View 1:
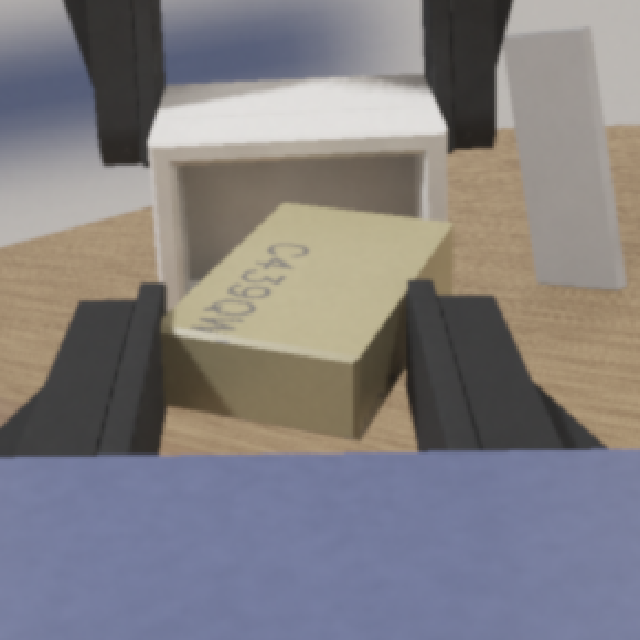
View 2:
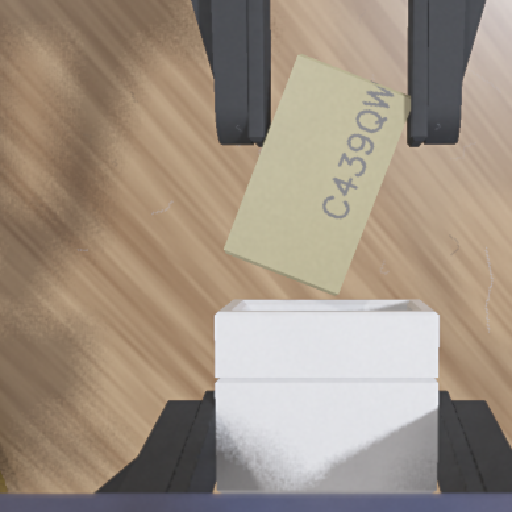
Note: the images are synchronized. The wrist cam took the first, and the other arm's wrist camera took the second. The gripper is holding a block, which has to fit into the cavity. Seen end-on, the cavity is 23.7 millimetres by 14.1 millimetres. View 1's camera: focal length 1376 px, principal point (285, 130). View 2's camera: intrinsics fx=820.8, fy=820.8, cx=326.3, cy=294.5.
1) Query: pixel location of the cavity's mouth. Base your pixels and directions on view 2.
(326, 305)
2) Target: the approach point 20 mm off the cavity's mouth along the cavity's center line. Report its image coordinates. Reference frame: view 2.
(326, 160)
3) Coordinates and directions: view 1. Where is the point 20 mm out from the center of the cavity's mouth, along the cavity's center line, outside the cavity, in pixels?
(305, 312)
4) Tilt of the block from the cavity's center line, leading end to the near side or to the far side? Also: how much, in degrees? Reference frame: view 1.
0°
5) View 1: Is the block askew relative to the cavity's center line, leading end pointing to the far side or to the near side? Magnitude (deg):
0°
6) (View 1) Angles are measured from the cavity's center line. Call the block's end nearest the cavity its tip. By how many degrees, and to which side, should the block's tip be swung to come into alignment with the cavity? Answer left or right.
21 degrees, left
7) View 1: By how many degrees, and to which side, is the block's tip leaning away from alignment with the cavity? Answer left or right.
21 degrees, right
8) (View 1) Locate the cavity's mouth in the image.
(301, 230)
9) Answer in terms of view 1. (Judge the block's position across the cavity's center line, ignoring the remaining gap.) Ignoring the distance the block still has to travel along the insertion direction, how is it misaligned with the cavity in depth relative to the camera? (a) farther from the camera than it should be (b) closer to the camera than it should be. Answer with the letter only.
a
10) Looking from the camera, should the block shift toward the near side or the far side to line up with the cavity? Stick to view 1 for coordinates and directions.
Near side
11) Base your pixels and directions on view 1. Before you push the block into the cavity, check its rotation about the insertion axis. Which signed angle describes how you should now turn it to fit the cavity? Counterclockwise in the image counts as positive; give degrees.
+2°
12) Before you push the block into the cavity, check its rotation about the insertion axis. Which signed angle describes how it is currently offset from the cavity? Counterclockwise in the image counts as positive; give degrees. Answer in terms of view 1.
-2°
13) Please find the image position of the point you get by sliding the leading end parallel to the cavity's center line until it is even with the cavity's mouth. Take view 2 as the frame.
(282, 304)
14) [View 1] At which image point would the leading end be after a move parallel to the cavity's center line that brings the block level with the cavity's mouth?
(365, 230)
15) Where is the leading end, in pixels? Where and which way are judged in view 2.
(282, 274)
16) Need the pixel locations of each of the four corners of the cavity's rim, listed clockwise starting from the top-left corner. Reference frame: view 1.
(175, 167), (421, 155), (424, 292), (185, 303)
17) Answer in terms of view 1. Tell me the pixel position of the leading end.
(368, 246)
